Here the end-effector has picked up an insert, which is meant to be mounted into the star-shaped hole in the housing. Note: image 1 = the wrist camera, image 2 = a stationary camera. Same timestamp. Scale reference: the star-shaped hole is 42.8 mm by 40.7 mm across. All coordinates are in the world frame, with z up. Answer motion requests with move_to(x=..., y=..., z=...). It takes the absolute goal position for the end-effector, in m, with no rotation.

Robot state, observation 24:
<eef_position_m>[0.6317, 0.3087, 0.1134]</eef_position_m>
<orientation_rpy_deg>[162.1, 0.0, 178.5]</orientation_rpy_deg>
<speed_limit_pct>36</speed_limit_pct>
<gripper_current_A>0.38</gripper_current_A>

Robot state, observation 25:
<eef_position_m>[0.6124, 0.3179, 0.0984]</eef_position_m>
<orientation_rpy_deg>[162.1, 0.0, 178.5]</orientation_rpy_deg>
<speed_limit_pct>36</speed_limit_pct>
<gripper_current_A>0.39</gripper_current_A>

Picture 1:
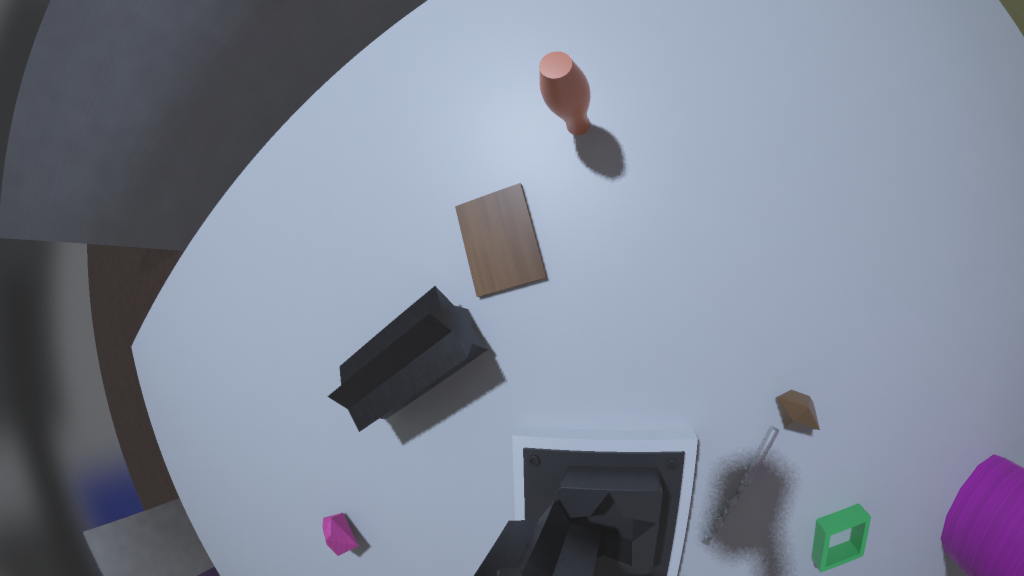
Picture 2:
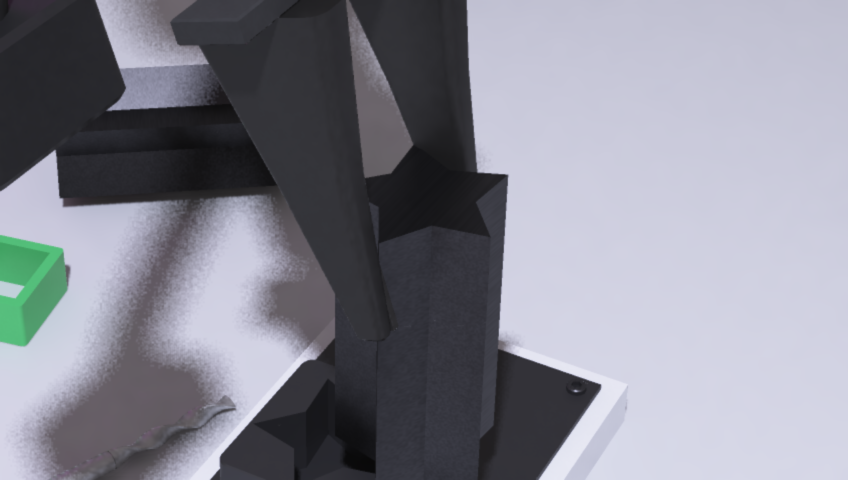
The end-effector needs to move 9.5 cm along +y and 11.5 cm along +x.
move_to(x=0.7274, y=0.4129, z=0.0984)
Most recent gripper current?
0.39 A
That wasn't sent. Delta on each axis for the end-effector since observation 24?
[-0.0193, 0.0092, -0.0150]
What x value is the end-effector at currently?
0.6124 m
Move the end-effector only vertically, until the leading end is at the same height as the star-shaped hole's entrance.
move_to(x=0.6124, y=0.3179, z=0.0944)
